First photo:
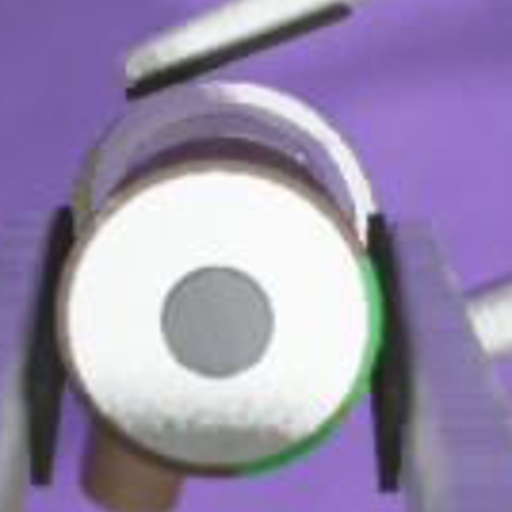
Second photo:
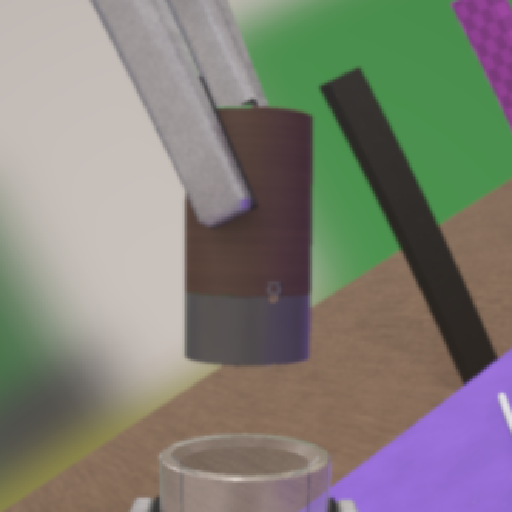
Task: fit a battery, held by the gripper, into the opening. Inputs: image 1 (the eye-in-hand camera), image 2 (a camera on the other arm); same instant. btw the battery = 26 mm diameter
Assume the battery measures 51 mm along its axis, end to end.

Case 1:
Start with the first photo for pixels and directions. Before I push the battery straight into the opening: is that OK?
Yes. It's lined up and straight, so guide it straight in.
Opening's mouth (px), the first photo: (220, 238)
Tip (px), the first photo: (220, 255)
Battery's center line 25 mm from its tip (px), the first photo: (219, 283)
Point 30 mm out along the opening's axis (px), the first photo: (220, 267)
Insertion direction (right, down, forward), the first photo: [0.02, 0.05, 1.00]
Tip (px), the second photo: (247, 357)
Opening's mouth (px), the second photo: (245, 454)
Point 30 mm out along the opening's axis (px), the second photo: (246, 312)
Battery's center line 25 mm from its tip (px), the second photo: (248, 236)
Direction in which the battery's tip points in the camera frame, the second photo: [-0.01, 0.98, 0.19]
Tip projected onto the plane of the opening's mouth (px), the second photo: (246, 454)
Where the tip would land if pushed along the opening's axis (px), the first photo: (220, 236)
